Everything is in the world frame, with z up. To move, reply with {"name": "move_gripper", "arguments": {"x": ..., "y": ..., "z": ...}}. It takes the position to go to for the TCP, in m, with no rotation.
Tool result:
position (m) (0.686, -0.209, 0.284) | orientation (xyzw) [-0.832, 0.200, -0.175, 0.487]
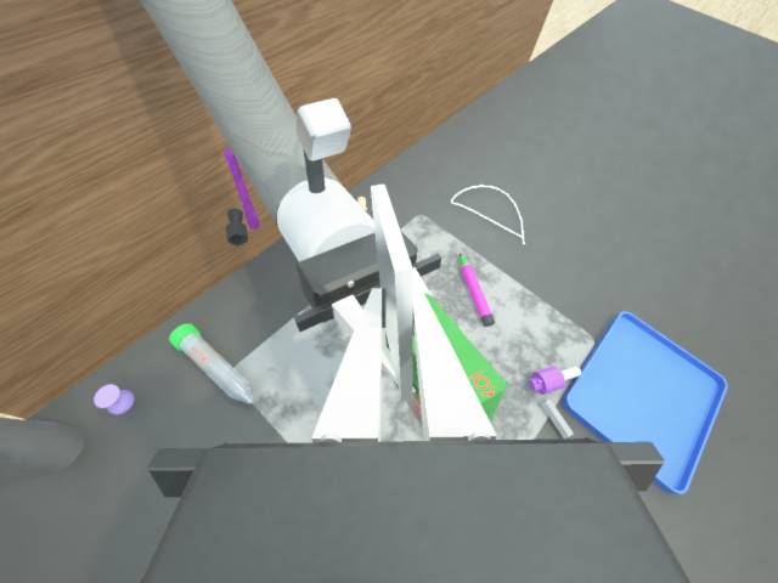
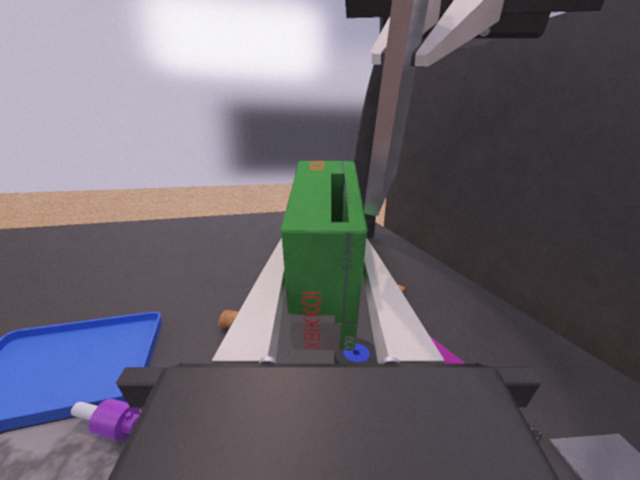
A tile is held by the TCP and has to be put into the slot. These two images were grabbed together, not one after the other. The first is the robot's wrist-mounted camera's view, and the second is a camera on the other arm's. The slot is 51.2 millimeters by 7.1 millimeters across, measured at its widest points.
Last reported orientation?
[-0.832, 0.200, -0.175, 0.487]
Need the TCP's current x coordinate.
0.686 m
